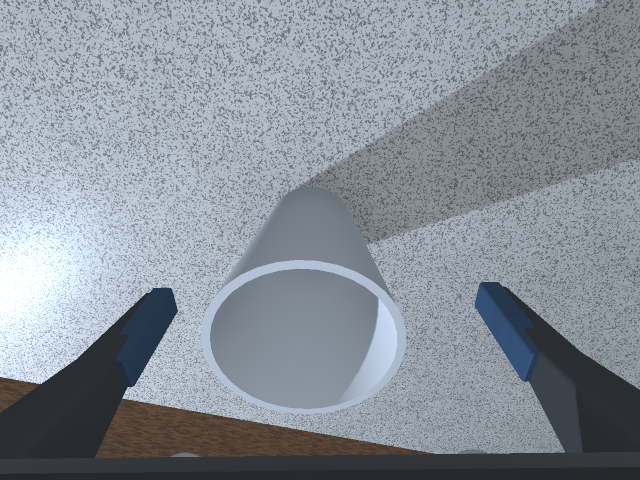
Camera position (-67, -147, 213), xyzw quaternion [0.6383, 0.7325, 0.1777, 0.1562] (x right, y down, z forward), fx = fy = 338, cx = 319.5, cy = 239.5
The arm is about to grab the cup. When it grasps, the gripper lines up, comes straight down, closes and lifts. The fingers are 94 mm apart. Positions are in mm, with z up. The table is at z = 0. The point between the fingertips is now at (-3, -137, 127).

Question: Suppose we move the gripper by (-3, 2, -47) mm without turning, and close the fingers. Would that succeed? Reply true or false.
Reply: false

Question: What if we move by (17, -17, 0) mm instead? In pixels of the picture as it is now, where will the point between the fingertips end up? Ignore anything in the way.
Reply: (266, 333)

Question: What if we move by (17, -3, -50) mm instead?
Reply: (312, 260)

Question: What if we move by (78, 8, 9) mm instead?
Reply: (316, 471)

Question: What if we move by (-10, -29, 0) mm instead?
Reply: (232, 257)
